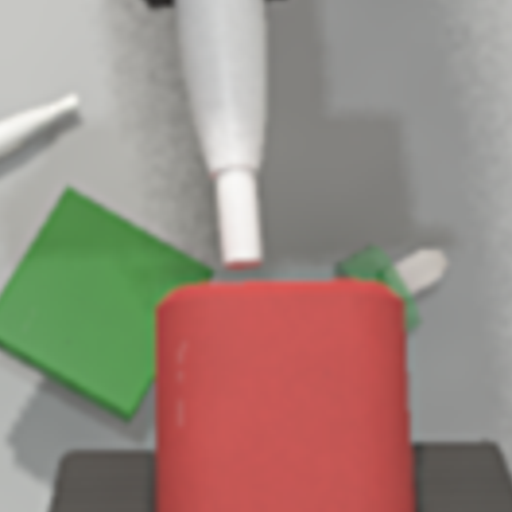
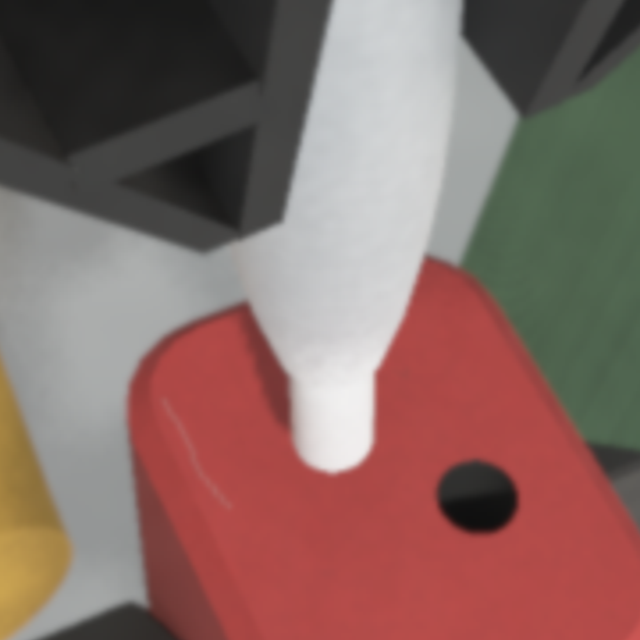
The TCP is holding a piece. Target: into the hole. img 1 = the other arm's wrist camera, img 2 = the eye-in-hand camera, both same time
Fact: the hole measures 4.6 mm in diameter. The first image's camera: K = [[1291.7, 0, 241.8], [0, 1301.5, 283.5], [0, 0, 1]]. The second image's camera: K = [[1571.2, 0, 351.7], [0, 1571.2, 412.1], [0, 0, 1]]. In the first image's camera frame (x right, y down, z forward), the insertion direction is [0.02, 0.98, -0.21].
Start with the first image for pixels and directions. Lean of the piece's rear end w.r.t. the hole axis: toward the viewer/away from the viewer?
Away
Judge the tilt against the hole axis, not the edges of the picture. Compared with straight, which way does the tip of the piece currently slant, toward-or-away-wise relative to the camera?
Toward the camera
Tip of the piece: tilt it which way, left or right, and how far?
4° to the left
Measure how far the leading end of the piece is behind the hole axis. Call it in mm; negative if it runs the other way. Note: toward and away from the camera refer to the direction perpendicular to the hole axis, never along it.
4.0
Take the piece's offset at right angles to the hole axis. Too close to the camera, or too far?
Too far.
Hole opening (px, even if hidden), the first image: (316, 304)
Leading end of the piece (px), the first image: (243, 264)
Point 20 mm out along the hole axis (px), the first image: (309, 107)
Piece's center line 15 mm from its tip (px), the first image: (230, 123)
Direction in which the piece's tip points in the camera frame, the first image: [0.09, 0.97, -0.24]
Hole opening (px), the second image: (477, 497)
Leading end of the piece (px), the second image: (332, 437)
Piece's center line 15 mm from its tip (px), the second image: (328, 275)
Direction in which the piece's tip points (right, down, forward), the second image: [0.00, 0.48, 0.88]
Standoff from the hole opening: 5.1 mm
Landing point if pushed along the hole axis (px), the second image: (326, 480)
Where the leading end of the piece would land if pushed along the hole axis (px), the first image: (244, 314)
